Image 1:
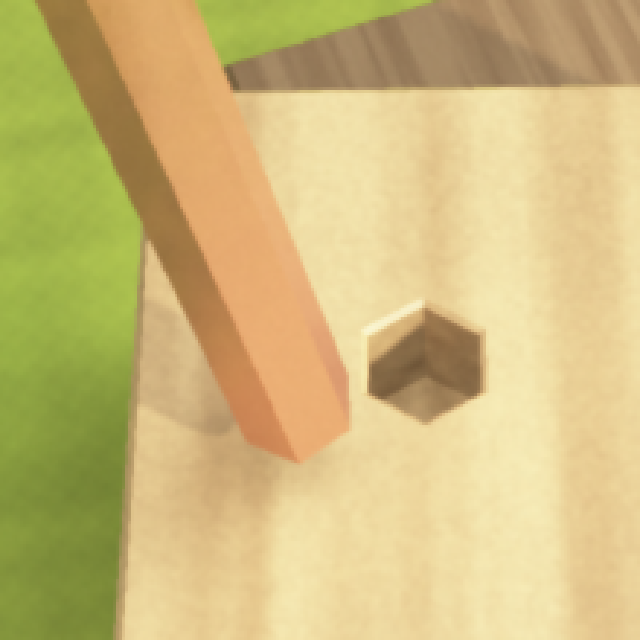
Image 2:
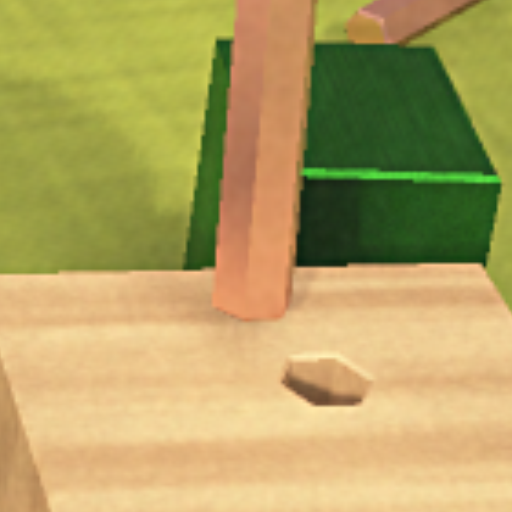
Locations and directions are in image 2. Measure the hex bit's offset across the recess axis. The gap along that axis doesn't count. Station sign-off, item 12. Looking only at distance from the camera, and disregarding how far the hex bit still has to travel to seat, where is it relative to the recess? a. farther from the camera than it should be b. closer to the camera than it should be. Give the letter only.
a
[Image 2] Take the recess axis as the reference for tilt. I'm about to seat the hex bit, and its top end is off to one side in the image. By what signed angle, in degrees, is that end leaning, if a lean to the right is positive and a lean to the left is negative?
-4°
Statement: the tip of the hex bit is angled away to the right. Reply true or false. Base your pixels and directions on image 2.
true
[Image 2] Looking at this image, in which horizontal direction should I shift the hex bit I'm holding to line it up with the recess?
To the right.
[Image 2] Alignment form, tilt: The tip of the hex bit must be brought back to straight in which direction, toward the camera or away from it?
The tip must be brought back 9° away from the camera.
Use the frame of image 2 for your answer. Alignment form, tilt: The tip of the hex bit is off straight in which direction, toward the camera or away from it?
The tip is off straight by 9° toward the camera.
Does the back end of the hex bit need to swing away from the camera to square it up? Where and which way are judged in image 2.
No
